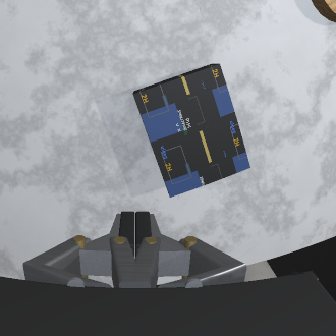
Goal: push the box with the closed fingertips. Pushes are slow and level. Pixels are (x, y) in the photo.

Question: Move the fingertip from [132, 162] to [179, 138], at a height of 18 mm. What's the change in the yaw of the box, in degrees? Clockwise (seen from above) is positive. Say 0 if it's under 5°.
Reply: 0
